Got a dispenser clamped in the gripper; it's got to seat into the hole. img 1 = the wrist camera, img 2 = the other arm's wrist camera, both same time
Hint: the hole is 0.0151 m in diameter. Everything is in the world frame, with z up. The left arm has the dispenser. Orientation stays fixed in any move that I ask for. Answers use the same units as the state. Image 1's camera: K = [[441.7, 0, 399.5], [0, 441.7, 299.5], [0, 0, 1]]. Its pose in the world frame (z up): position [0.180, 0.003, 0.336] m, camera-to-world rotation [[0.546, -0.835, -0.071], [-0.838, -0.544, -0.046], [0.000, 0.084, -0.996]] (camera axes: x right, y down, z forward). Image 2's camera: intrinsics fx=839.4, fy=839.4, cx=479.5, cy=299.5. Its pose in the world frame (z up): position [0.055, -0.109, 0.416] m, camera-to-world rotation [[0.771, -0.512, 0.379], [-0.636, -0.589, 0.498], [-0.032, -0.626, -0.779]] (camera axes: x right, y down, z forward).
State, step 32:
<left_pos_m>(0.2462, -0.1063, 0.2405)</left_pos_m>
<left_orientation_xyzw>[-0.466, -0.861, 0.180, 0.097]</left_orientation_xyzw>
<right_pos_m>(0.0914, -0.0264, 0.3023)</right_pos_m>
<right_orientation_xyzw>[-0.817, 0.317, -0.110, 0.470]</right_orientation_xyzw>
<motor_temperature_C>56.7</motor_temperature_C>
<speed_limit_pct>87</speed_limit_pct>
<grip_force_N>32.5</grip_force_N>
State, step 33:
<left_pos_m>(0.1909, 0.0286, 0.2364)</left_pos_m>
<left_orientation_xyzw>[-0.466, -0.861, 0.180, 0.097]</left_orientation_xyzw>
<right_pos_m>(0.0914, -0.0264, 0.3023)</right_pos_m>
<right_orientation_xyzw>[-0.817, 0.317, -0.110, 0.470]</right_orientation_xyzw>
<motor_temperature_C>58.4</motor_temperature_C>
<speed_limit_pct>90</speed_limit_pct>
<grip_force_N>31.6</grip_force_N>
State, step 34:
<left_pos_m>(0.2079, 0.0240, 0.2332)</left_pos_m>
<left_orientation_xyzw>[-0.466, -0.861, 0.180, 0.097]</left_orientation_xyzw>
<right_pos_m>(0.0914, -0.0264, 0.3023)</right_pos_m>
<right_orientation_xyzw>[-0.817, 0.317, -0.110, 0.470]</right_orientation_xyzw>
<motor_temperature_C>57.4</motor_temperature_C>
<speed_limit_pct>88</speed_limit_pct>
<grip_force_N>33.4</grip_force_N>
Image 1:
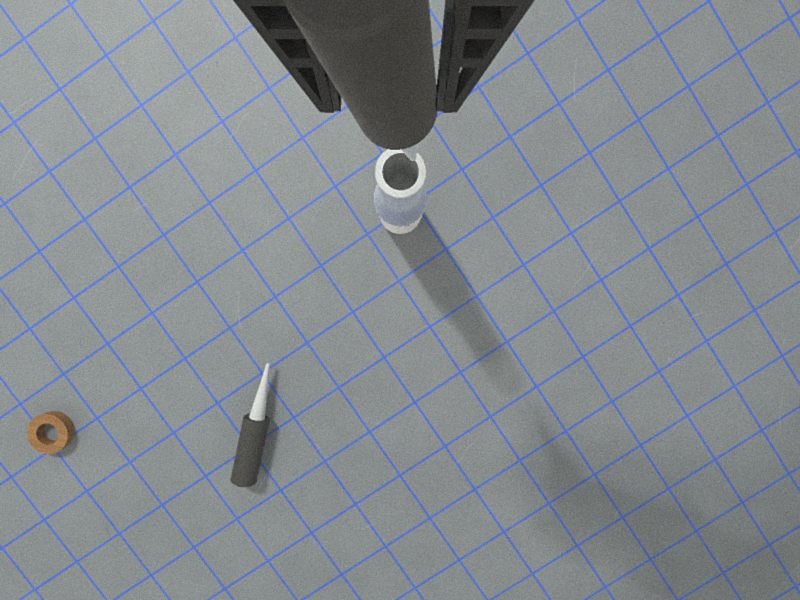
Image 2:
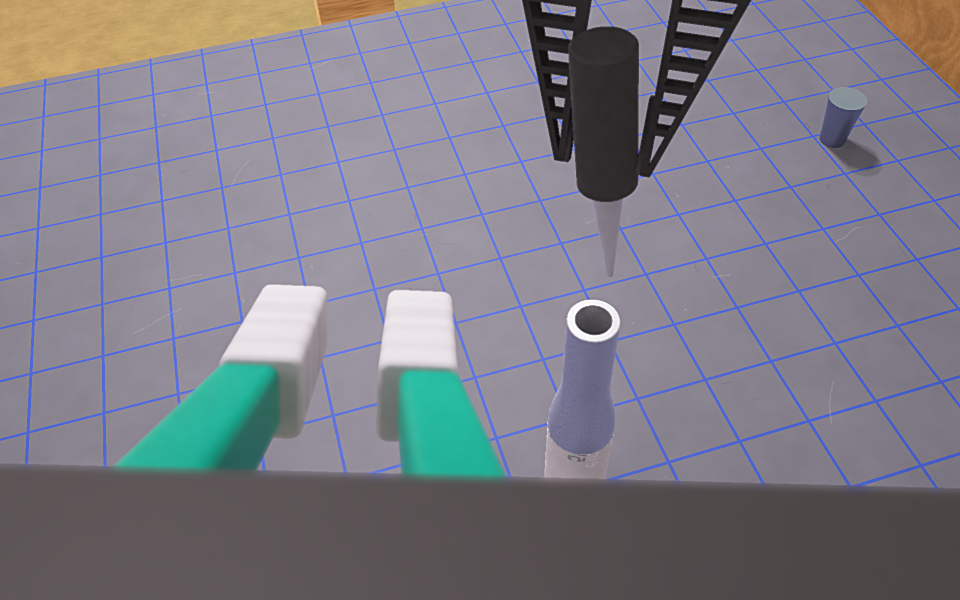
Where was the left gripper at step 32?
(0.2462, -0.1063, 0.2405)
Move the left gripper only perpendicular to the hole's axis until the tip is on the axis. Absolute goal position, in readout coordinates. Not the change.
(0.2068, 0.0283, 0.2332)
